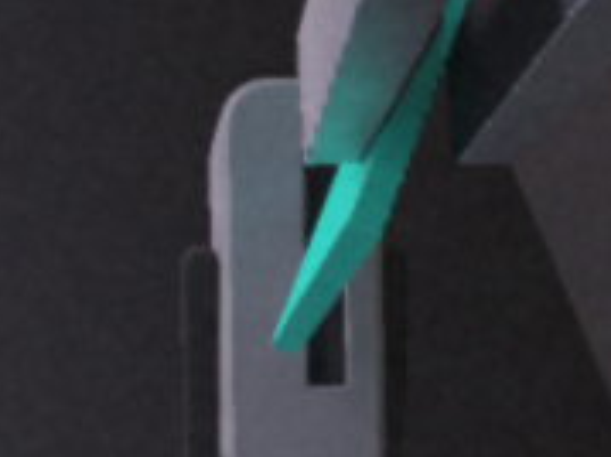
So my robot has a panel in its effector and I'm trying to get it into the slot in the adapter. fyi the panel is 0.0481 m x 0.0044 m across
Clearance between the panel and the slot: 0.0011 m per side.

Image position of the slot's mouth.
(325, 242)
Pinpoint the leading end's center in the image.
(332, 222)
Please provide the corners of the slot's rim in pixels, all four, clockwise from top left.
(303, 99), (341, 99), (346, 385), (308, 386)
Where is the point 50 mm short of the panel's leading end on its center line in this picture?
(400, 103)
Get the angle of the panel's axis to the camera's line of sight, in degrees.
20.8 deg
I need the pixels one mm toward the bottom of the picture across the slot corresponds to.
5.7
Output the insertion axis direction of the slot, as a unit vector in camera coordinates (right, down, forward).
[0.05, 0.02, 1.00]
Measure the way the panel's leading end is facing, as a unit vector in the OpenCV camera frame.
[0.01, 0.23, 0.97]
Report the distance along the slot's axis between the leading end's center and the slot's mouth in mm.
Unclear from nearly end-on: probably 0 to 14 mm. A side view would help.
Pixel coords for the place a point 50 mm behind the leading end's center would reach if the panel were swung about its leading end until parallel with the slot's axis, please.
(385, 180)
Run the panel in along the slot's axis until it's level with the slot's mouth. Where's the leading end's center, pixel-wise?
(324, 228)
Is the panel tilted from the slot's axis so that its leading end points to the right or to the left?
left
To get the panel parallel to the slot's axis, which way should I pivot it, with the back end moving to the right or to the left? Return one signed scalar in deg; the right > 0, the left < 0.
-2.5
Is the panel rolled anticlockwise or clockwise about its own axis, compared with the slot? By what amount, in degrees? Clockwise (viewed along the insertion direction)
clockwise, 22.4 deg
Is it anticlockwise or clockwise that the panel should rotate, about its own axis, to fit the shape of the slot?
anticlockwise
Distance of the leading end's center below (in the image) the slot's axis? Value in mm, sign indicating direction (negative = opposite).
-2.5
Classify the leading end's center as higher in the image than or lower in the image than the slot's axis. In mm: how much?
higher, 2.5 mm
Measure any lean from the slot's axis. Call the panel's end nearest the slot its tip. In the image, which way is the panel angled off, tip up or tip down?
Tip down
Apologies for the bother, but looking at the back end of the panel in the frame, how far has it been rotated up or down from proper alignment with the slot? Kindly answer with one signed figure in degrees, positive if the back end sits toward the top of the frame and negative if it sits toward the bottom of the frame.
+11.8°
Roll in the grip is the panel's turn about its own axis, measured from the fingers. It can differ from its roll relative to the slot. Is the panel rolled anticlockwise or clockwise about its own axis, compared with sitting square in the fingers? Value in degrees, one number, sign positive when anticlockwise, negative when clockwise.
-22.4
